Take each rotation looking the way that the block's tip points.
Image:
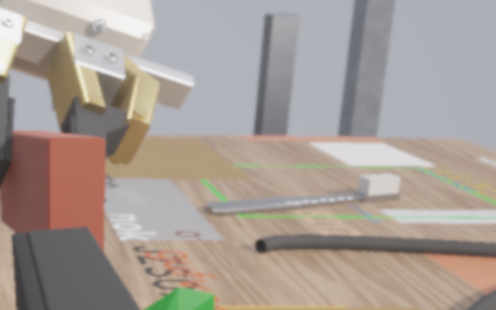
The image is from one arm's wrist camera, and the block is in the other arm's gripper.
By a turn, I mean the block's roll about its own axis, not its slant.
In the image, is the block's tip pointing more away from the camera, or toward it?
toward
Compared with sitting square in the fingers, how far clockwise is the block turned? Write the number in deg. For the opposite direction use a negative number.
17
